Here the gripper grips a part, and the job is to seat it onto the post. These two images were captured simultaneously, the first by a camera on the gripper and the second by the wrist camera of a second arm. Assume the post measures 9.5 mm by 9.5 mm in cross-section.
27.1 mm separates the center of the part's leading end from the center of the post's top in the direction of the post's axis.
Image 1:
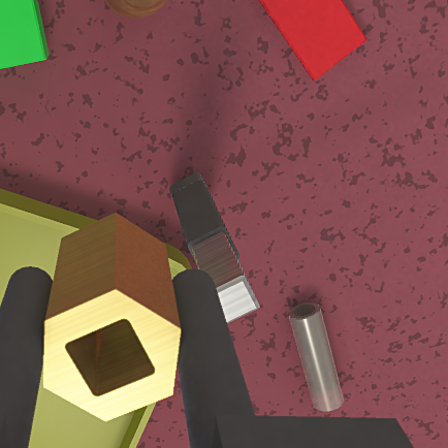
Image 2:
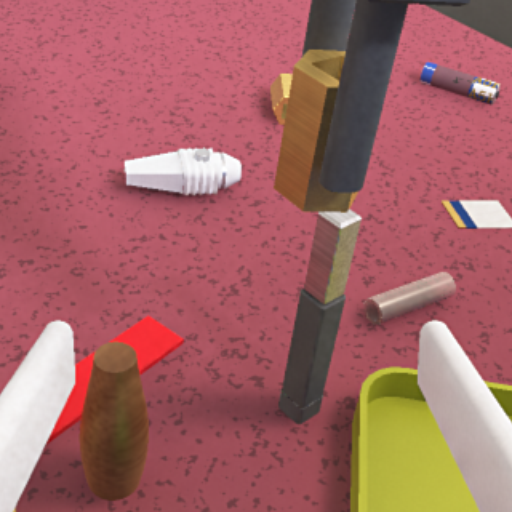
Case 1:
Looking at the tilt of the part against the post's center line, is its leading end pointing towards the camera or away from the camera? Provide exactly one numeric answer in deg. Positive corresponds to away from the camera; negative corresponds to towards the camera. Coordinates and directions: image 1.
0
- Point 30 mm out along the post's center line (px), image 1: [261, 370]
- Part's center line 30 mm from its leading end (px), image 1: [110, 352]
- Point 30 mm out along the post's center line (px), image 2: [359, 122]
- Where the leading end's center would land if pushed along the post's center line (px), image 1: [110, 219]
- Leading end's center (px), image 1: [111, 268]
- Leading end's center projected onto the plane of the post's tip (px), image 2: [300, 277]
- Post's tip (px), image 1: [233, 302]

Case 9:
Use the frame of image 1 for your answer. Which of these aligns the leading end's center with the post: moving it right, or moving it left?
Right

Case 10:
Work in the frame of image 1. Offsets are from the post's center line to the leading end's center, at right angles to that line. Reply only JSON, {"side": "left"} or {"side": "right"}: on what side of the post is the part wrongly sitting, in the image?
{"side": "left"}
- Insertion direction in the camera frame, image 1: [0.01, -0.44, 0.90]

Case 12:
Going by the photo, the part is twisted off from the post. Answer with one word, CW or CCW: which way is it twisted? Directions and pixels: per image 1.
CW

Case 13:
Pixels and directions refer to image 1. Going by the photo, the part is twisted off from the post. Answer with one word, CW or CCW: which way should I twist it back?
CCW

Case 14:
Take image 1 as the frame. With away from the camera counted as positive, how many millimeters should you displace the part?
26.5 mm

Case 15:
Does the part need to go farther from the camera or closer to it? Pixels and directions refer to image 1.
Farther from the camera, by 26.5 mm.
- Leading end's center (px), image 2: [316, 190]
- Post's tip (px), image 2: [340, 213]
